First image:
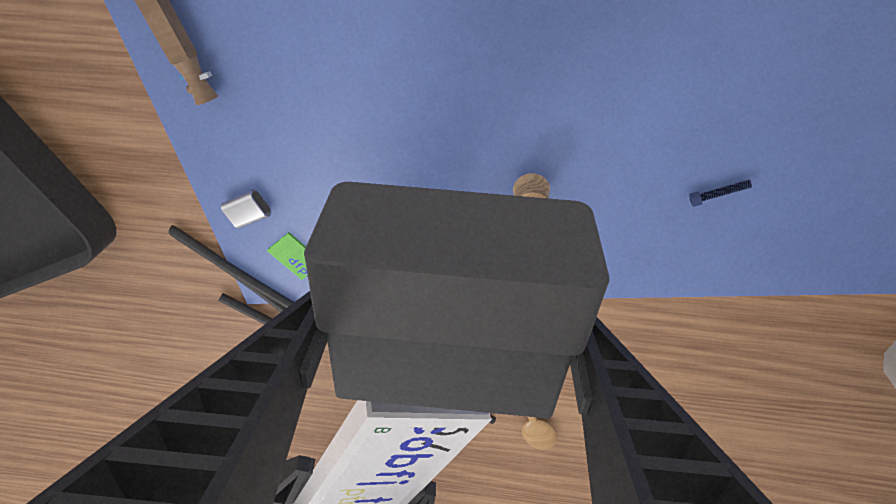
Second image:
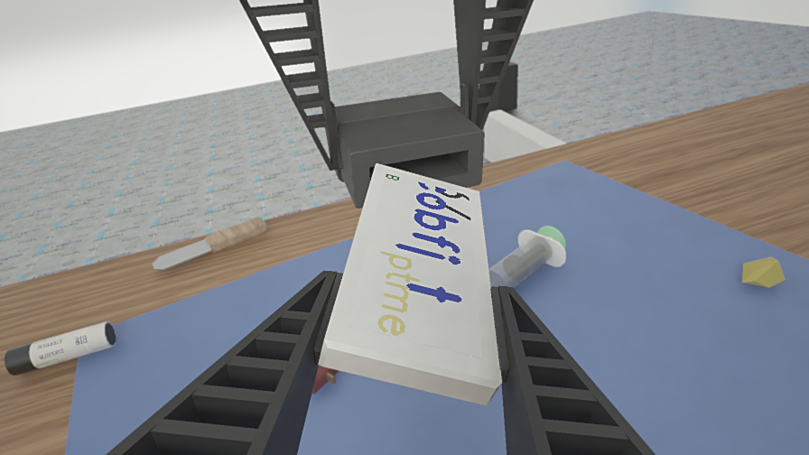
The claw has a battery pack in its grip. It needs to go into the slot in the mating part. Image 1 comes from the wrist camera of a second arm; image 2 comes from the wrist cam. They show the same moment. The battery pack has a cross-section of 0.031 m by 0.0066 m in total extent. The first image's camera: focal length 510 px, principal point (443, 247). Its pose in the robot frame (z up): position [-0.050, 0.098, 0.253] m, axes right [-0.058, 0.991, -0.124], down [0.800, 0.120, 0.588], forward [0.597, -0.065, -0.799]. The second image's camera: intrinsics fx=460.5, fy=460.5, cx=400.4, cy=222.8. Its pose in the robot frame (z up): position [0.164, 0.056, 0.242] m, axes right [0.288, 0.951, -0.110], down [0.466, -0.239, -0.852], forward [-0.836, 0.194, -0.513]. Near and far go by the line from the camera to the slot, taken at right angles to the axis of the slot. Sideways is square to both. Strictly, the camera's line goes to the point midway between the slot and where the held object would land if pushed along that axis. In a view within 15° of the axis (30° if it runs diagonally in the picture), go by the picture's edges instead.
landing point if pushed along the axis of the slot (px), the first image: (433, 372)
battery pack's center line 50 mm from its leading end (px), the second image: (415, 303)
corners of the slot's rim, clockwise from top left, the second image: (369, 167), (468, 149), (467, 173), (371, 191)
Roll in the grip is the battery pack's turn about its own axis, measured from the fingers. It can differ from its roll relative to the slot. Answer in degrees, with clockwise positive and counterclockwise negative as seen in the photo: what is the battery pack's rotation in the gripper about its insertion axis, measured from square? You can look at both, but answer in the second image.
+12°
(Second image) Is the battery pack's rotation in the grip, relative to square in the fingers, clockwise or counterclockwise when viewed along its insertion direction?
Clockwise
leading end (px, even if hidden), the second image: (424, 185)
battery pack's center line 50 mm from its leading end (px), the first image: (361, 489)
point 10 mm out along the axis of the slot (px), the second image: (431, 184)
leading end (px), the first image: (431, 403)
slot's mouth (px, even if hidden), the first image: (446, 369)
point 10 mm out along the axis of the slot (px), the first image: (444, 396)
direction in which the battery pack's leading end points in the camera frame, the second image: [0.08, -0.55, 0.83]
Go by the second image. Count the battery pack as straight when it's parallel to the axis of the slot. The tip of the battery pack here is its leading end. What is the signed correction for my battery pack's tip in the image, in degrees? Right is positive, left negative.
-18°
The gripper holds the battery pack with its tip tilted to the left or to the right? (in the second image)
The tip is tilted to the right.
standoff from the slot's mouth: 11.7 mm
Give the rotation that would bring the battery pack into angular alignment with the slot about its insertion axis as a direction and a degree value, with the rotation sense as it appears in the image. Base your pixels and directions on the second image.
anticlockwise 17 deg
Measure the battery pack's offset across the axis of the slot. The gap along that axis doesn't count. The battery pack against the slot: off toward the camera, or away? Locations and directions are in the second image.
toward the camera
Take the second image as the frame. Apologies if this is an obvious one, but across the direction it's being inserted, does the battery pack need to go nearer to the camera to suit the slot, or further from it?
further
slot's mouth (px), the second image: (420, 170)
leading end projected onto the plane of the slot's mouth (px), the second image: (412, 168)
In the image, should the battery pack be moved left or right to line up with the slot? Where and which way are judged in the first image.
Right
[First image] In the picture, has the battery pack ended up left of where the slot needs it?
Yes
